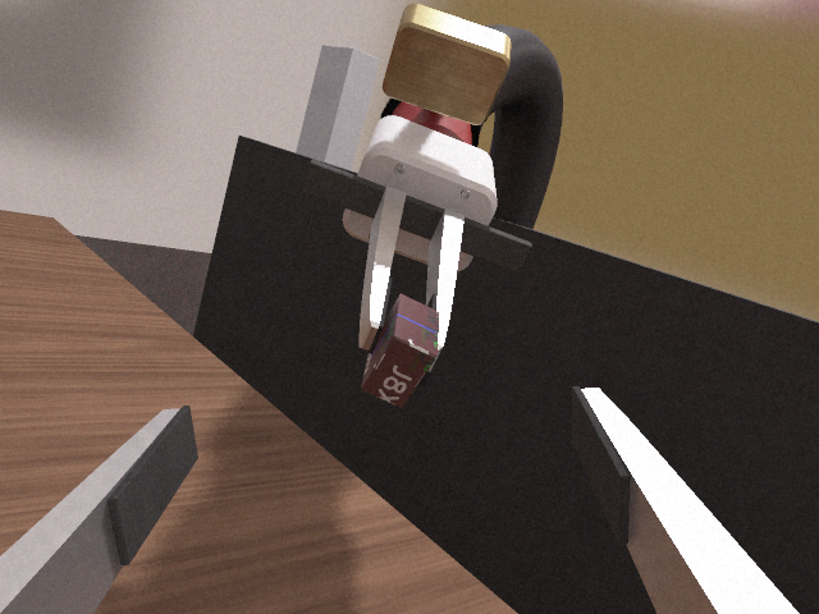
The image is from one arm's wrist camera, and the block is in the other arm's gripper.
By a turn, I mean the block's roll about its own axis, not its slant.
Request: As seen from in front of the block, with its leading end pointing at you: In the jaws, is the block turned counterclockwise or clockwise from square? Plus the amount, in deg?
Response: Clockwise, 6.8°
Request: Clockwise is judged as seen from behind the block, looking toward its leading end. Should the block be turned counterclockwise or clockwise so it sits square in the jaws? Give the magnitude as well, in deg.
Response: Clockwise, 6.8°
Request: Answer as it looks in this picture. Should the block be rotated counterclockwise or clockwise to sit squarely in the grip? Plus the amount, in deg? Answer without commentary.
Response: Counterclockwise, 6.8°
